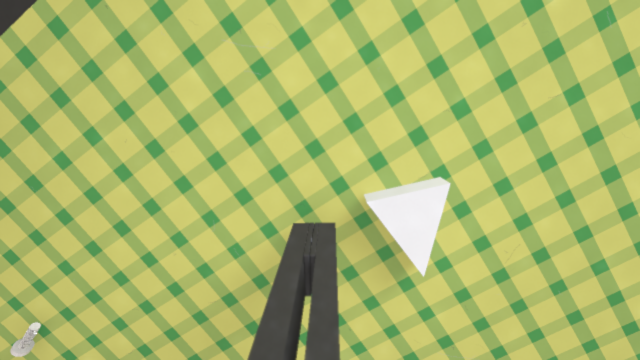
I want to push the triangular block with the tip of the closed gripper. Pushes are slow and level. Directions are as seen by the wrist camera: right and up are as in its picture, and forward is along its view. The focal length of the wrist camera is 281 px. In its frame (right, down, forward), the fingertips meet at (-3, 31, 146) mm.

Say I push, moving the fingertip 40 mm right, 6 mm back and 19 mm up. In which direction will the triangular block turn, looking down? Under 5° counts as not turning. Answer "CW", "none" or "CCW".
CW

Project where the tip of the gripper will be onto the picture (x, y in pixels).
(395, 203)

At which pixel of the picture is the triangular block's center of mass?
(410, 217)

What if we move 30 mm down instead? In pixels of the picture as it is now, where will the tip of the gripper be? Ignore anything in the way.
(315, 296)
